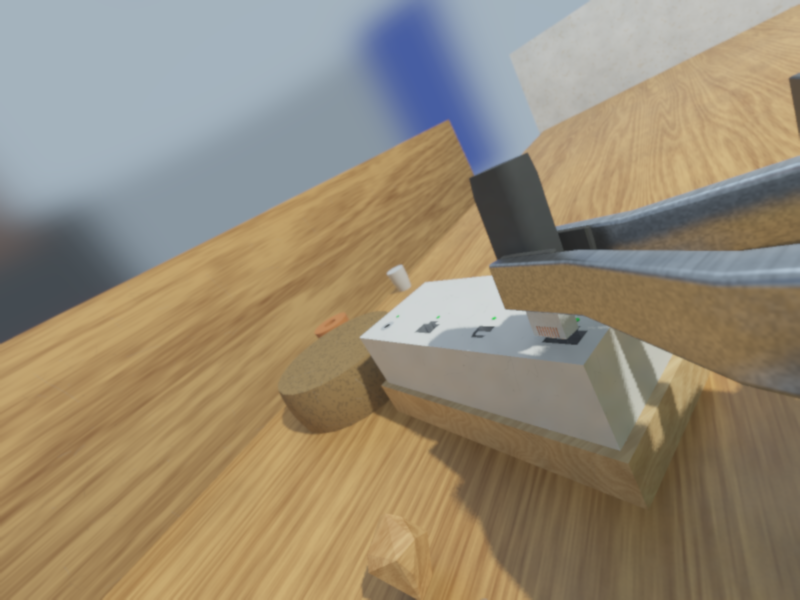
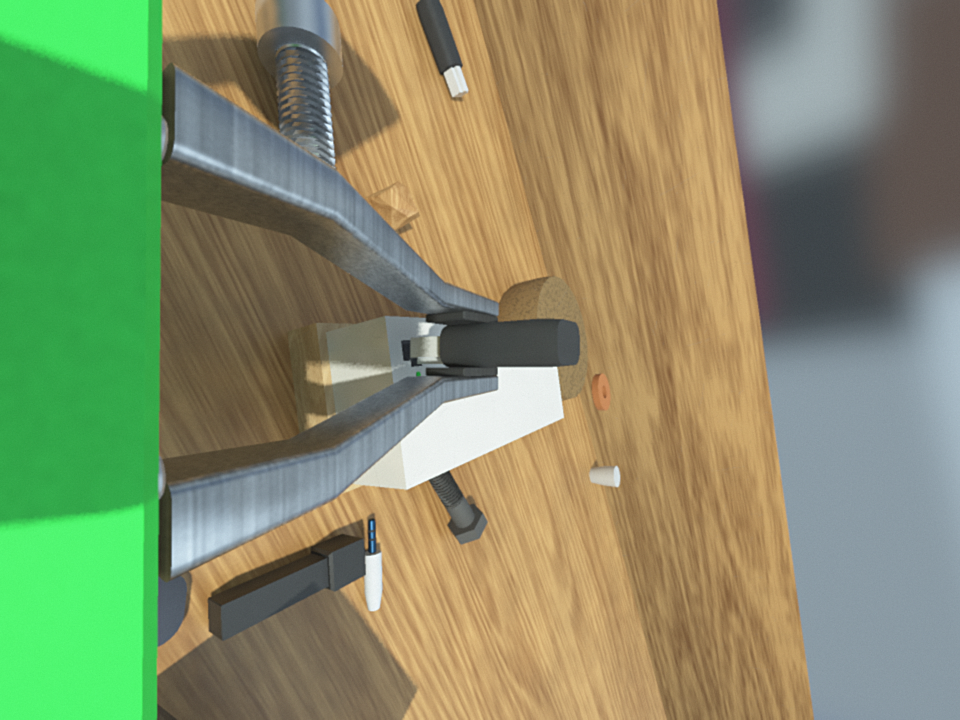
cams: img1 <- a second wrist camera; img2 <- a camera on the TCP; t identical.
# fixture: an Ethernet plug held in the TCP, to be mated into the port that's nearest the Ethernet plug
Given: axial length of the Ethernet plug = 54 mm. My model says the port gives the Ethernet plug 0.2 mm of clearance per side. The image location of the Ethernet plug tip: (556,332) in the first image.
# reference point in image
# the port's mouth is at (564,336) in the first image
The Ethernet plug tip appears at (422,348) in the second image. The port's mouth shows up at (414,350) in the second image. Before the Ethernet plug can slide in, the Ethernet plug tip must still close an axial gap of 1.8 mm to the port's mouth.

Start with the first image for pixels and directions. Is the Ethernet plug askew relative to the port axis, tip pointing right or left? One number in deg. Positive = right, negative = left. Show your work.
Tip at (556,332)
50 mm back along its center line: (501,178)
If it were straight, that would be at (490,186)
The difference has a component of 13.4 px right
At about 3.84 px/mm, that's 13.4 / 3.84 = 3.5 mm
Its back end leans asin(3.5 / 50) = 4° that way, so its tip points left
Final answer: -4
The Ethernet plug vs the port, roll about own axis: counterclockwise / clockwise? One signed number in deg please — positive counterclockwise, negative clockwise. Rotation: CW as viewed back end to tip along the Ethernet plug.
-4
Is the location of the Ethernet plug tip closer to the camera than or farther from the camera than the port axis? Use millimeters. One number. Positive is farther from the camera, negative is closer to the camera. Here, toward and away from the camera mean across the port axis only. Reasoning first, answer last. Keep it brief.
The first image: tip at (556,332), port at (564,336)
The second image: tip at (422,348), port at (414,350)
Let g be the gap along the axis, d the offset away from the first image's camera, and s the offset to the right in the first image
s ≈ -1.6 mm
In the first image it looks 2.0 mm out along the axis: 0.85 g + 0.53 d = 2.0
In the second image it looks -0.2 mm across the axis (down is positive): 0.82 d + 0.57 s = -0.2
Solving: g = 1.8 mm, d = 0.9 mm
Final answer: +0.9
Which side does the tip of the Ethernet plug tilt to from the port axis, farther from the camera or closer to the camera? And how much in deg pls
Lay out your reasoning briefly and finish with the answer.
If it were straight, the Ethernet plug would be seen about 59° from end-on
It's seen about 64° from end-on
Its back end leans 64 - 59 = 5° farther from the camera, so its tip points closer to the camera
Final answer: closer, 5 deg
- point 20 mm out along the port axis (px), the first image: (540,282)
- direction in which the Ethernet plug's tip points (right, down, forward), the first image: [0.40, 0.88, 0.24]
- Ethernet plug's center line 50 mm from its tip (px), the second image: (556,343)
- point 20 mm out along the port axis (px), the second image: (459,341)
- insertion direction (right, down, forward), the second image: [-0.81, 0.12, 0.57]
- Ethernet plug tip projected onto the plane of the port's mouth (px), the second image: (418,348)
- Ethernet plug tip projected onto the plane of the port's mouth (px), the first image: (558,337)
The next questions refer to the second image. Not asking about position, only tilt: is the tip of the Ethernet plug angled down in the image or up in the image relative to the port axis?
up
